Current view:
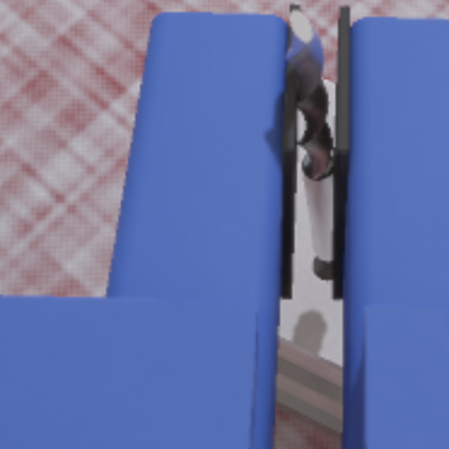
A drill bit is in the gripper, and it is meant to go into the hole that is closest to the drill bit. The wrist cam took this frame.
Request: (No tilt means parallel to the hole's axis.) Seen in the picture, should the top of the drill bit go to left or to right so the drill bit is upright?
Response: right
